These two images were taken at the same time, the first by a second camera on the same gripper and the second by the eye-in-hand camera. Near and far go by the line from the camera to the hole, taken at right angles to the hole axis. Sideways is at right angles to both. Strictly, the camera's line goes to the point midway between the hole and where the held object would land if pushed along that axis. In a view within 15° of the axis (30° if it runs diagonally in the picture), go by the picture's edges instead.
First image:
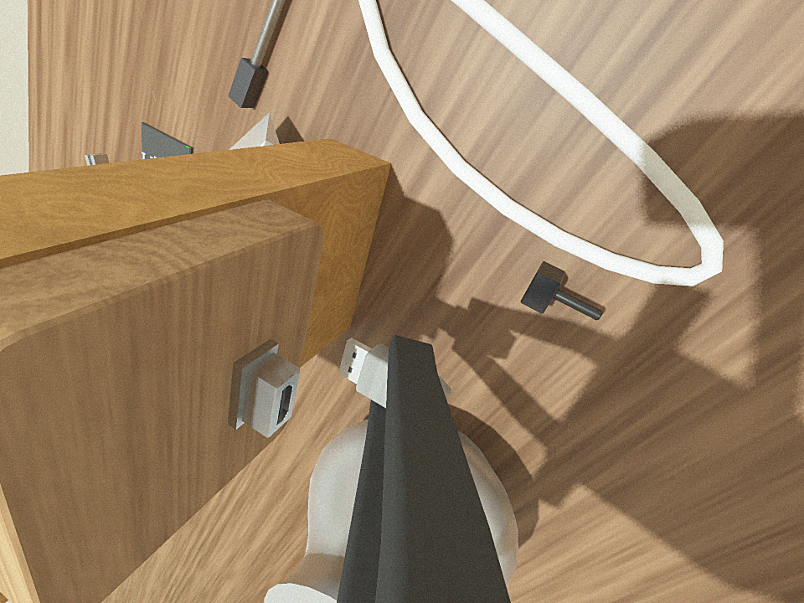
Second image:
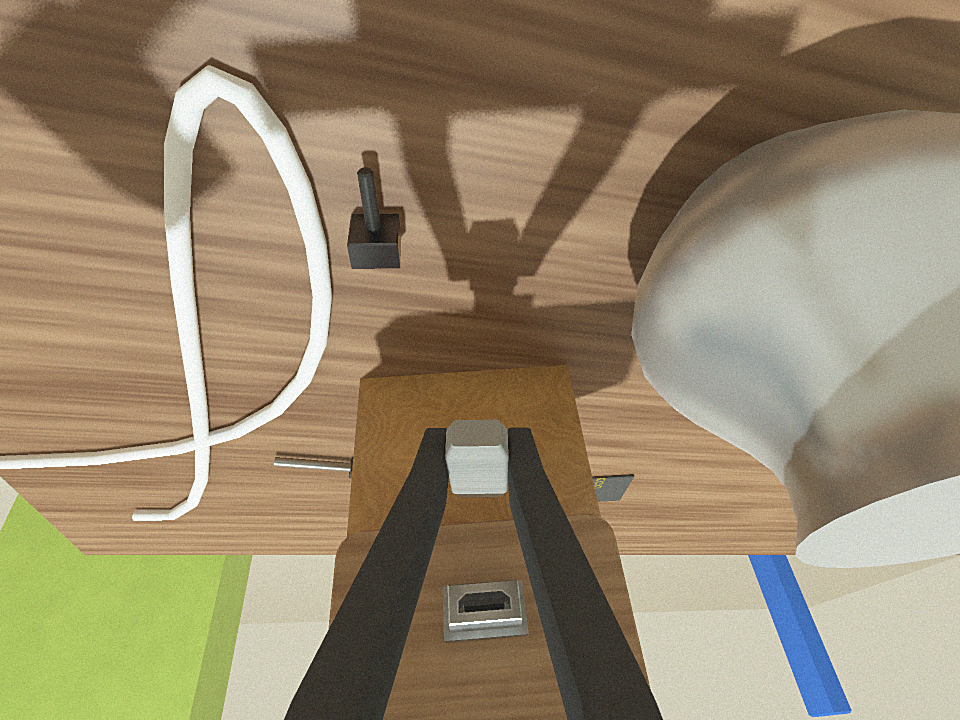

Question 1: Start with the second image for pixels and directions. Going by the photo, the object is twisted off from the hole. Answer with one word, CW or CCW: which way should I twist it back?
CCW
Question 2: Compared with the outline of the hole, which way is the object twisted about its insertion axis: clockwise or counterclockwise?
It's twisted clockwise.
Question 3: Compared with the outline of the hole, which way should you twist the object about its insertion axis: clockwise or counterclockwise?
Twist it counterclockwise.
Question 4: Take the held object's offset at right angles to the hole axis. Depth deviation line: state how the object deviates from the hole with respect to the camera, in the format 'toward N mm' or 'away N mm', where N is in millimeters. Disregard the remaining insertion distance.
away 32.1 mm
